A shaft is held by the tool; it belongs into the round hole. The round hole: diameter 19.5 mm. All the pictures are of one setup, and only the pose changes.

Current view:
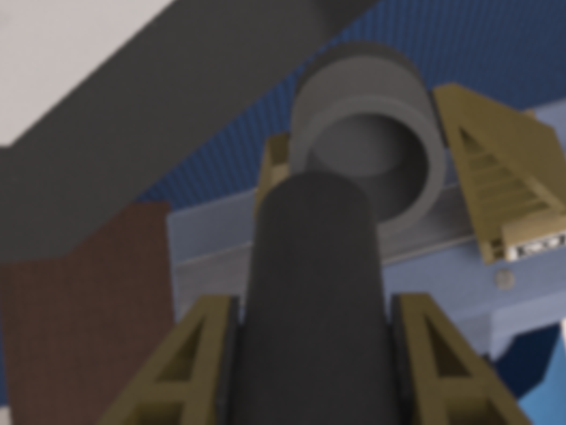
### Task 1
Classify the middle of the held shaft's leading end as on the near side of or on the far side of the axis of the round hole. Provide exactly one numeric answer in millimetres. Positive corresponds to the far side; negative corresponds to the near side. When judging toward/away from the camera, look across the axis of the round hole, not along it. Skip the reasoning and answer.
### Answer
8
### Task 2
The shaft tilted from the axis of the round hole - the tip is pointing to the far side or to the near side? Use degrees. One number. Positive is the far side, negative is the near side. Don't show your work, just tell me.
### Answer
0
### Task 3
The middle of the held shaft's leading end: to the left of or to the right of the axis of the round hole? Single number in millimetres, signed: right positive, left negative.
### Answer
-8
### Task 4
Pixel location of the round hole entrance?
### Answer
(367, 169)
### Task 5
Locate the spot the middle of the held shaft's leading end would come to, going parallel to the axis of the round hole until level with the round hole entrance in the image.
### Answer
(315, 215)
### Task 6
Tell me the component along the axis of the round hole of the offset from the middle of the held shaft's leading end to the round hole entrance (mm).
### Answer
1 mm

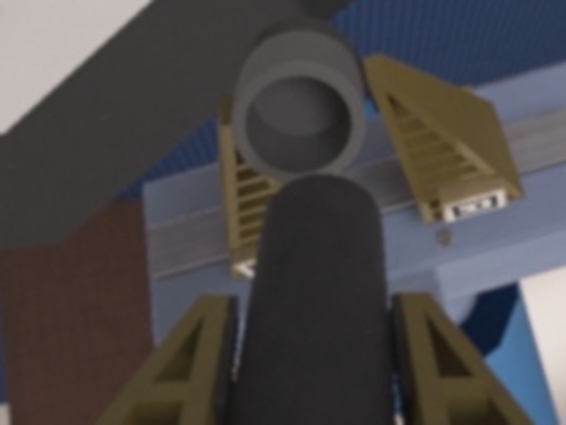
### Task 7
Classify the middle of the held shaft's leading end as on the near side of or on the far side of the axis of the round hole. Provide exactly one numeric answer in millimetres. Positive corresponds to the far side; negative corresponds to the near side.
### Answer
5
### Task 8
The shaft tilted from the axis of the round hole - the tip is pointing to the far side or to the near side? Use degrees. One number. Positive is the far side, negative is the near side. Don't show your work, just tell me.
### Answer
1
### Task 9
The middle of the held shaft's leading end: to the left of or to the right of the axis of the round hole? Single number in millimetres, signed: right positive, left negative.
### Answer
4
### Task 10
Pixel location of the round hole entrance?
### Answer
(298, 125)
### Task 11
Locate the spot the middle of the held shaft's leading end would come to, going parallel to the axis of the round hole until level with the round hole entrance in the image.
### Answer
(321, 149)
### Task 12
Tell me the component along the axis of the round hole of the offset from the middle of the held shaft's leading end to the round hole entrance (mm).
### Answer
23 mm

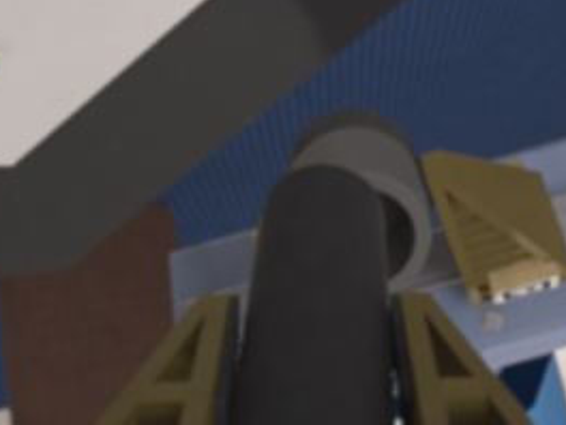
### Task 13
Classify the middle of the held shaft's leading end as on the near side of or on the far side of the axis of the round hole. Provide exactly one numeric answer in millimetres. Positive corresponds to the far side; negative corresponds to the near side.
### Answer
-10
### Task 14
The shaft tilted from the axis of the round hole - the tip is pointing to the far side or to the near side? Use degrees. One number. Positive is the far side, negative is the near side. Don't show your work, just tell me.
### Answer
-3
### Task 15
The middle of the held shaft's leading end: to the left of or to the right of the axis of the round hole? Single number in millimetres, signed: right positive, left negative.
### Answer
-5
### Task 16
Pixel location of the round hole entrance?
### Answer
(357, 239)
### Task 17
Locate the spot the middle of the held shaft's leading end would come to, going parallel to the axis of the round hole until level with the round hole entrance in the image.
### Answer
(322, 187)
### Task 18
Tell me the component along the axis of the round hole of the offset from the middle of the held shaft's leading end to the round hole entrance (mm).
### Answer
7 mm

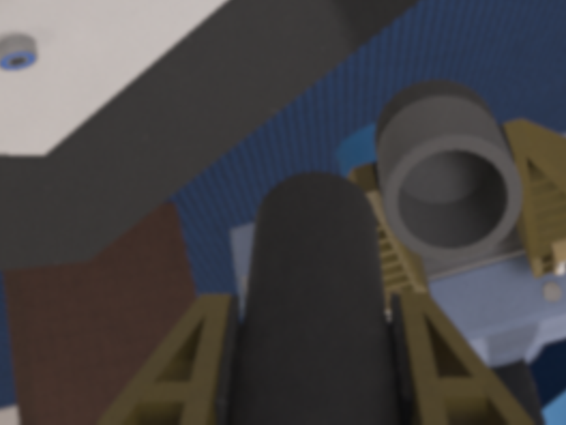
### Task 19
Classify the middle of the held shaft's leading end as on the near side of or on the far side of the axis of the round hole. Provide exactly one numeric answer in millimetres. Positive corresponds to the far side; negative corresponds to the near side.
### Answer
-9
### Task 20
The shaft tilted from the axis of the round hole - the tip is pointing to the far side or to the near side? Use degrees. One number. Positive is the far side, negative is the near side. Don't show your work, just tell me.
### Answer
0
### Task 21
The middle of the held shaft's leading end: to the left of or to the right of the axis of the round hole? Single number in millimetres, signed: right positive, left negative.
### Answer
-23
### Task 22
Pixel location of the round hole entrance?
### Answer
(453, 200)
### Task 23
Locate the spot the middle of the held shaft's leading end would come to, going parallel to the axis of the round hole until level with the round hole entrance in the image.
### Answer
(315, 173)
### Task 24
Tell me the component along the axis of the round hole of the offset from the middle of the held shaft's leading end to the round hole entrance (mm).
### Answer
13 mm

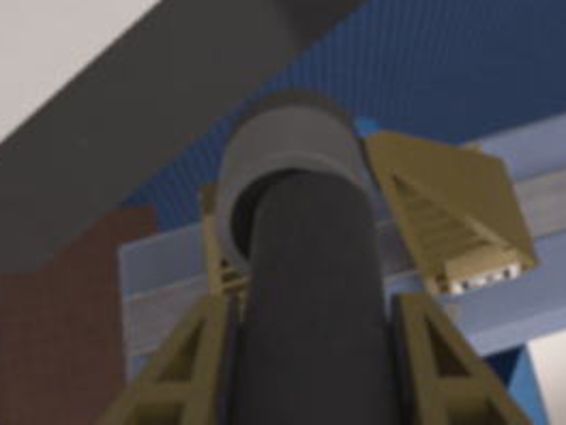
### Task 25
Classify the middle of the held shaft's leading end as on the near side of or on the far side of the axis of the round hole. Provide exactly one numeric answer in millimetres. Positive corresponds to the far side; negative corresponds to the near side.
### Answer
-1
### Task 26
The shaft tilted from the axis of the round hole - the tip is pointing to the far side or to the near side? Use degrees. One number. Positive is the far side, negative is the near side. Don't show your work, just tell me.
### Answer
0
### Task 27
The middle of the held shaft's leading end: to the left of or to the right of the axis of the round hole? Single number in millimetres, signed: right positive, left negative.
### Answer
4
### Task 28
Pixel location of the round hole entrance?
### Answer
(292, 223)
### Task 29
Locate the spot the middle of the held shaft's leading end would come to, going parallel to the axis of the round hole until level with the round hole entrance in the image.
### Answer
(315, 219)
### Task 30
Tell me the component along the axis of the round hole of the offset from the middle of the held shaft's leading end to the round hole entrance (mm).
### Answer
0 mm

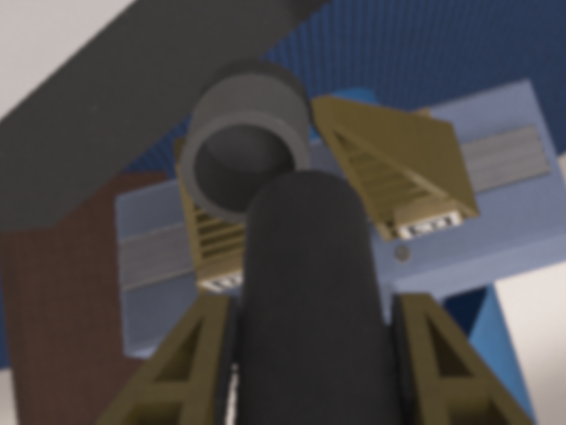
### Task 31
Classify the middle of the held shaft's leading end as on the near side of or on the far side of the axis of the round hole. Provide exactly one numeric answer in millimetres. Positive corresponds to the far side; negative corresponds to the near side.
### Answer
-10
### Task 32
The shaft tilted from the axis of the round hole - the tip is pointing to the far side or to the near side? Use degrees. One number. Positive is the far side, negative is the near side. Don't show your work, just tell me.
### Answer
1
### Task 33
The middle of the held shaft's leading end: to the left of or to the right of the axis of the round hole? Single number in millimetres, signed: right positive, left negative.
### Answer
11
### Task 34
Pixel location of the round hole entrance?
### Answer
(244, 169)
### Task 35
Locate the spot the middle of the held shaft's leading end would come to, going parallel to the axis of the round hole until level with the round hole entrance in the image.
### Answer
(308, 128)
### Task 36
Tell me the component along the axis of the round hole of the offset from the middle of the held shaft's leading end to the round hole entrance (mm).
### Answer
27 mm

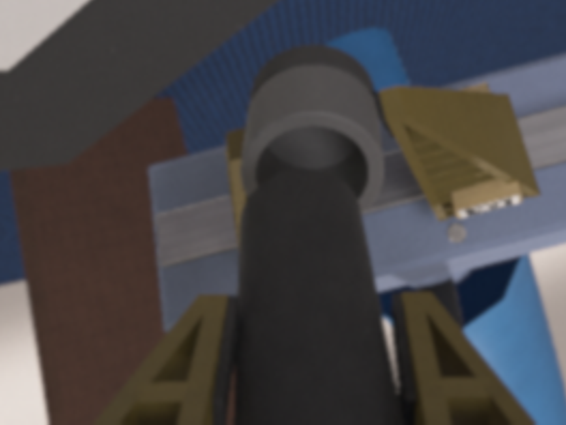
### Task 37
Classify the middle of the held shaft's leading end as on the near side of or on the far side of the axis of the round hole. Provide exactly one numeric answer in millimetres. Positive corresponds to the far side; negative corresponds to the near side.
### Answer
-1
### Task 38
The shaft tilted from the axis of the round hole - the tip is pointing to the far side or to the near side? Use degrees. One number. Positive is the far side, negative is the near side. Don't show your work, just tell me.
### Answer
6
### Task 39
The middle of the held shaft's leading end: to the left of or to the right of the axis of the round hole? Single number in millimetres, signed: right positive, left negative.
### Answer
-2
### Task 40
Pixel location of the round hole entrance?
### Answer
(312, 174)
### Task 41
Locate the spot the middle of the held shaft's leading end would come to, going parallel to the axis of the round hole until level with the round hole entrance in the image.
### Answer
(302, 167)
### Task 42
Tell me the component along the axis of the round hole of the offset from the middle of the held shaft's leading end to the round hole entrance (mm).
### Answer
12 mm

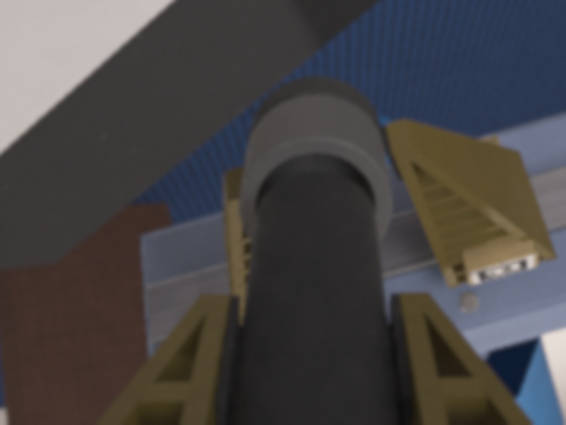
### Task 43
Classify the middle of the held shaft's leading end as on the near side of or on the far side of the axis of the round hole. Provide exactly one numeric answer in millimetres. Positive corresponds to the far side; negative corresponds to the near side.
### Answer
0
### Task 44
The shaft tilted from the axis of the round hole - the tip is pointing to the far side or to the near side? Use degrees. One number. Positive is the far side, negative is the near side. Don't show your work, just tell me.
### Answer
0
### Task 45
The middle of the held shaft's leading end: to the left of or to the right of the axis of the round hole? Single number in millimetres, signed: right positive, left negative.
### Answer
0
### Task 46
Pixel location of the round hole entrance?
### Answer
(315, 207)
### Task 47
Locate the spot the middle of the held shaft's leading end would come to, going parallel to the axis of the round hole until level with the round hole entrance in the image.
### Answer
(315, 207)
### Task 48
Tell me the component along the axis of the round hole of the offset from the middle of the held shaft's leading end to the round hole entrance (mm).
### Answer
4 mm
